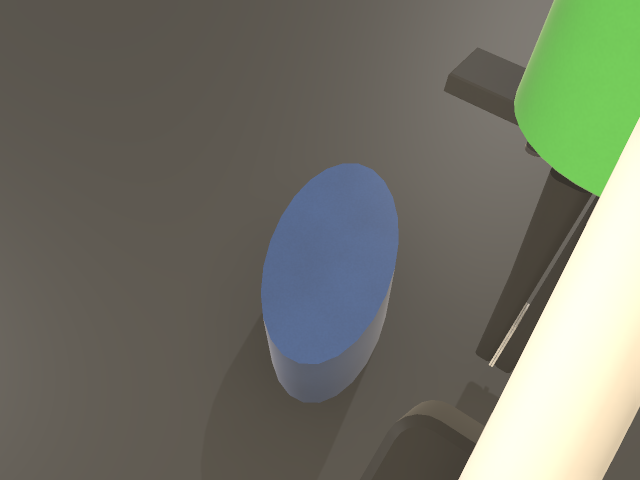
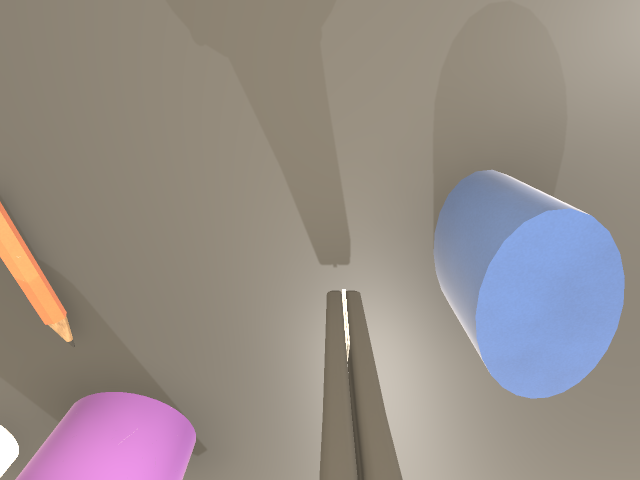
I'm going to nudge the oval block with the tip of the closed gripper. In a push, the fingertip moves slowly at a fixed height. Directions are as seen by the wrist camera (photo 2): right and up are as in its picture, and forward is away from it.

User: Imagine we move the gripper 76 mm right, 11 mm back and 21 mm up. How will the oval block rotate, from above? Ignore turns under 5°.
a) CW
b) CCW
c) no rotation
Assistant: a
